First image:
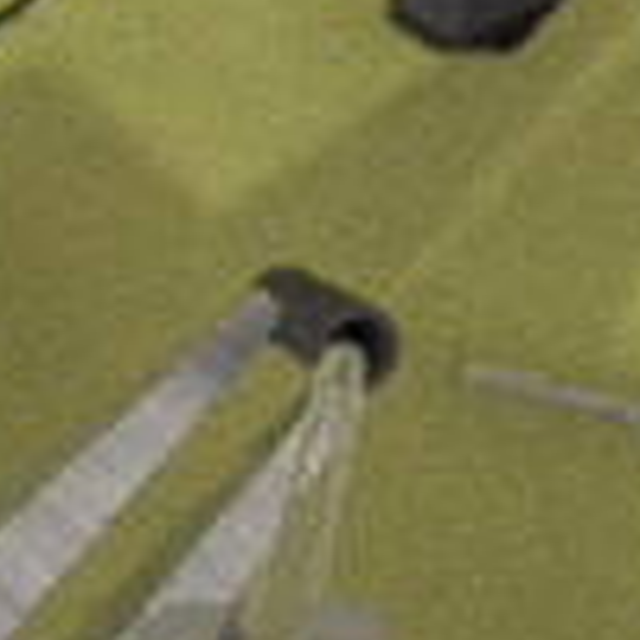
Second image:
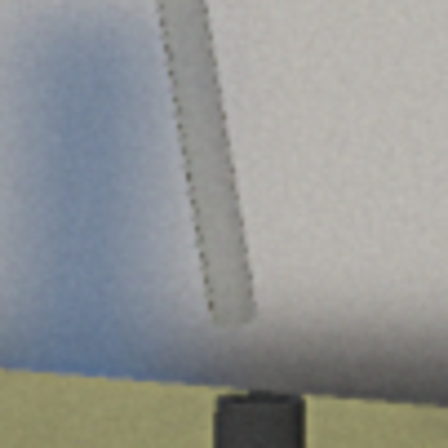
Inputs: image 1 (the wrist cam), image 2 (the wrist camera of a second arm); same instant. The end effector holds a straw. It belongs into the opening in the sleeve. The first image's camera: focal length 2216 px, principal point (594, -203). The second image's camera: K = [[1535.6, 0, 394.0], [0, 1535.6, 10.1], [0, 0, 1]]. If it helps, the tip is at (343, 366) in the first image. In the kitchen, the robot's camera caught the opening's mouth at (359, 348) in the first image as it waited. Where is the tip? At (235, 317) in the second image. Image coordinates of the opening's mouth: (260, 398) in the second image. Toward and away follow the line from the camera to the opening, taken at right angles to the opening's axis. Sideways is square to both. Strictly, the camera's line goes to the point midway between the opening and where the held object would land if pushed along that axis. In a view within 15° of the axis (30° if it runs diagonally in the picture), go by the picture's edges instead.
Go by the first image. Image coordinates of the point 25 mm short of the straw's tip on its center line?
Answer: (326, 433)
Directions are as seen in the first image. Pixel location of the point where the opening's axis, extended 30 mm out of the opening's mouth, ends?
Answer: (434, 392)
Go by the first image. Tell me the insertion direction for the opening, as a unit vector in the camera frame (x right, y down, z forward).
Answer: [-0.34, 0.09, 0.94]
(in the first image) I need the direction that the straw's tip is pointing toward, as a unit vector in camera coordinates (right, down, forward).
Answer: [-0.05, 0.00, 1.00]
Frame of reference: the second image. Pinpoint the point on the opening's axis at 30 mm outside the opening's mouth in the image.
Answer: (266, 110)
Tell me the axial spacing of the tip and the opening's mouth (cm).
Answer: 0.87
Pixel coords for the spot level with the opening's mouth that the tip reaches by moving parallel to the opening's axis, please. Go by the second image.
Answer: (233, 403)
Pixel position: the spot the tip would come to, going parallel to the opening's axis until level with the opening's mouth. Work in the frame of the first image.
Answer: (324, 354)
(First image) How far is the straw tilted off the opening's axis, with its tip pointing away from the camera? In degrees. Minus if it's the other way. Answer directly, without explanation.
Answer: 12
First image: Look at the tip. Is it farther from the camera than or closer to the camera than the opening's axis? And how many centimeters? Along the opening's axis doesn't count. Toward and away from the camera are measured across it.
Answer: 0.30 cm closer
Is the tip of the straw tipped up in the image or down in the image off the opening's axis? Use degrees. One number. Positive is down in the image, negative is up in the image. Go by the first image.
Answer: -14
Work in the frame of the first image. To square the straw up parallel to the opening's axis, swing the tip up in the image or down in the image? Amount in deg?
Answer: 14° down
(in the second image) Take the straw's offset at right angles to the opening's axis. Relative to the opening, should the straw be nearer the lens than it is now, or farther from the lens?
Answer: Farther
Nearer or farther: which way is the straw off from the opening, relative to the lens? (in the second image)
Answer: Nearer
